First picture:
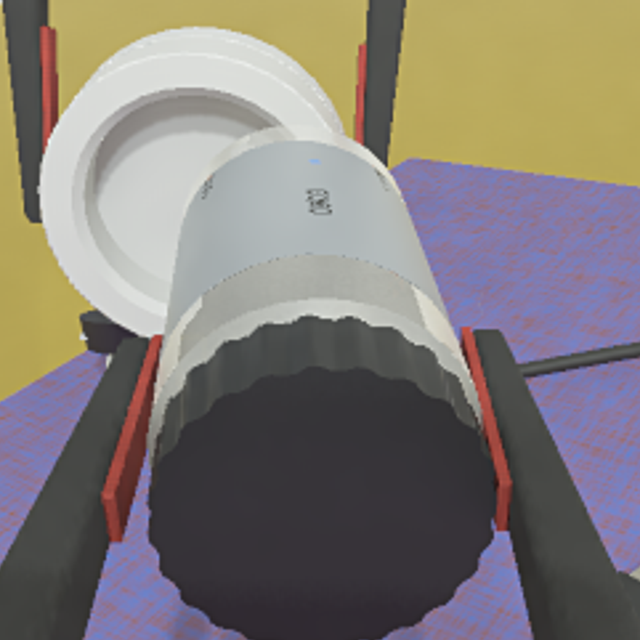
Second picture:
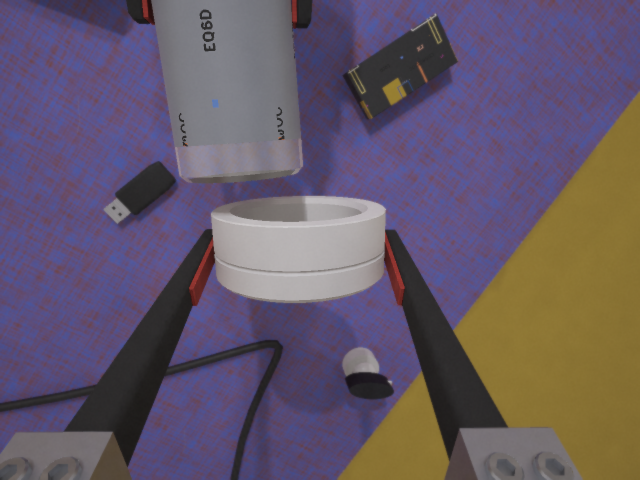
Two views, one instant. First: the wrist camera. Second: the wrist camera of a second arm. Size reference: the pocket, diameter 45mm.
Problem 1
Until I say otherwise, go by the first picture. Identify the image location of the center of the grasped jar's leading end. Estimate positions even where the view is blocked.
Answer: (295, 233)
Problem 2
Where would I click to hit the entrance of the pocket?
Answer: (198, 212)
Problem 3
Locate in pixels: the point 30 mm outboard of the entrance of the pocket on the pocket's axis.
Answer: (182, 276)
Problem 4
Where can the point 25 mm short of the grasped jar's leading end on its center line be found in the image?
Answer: (301, 289)
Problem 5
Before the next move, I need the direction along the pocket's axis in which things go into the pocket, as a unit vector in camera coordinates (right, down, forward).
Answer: [-0.05, -0.50, 0.87]
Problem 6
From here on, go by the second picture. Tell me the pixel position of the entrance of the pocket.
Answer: (299, 207)
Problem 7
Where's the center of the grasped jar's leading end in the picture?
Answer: (243, 175)
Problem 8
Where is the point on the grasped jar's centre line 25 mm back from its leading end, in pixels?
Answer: (234, 99)
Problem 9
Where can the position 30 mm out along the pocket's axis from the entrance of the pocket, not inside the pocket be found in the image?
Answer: (297, 120)
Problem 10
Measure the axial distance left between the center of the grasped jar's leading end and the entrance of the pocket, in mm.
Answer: 11.7 mm
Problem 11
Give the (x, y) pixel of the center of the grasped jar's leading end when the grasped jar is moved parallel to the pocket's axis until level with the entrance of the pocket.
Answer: (245, 209)
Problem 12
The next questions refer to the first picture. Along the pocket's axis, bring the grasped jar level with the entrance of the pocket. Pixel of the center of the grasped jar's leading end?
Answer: (296, 210)
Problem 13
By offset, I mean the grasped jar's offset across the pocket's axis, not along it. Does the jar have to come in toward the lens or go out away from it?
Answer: out
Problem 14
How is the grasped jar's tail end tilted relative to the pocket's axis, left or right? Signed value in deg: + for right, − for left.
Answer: 3
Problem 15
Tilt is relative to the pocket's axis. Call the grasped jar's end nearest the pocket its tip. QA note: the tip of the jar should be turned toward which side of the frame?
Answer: Right
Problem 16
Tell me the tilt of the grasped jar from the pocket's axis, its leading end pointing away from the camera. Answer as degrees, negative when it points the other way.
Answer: 1
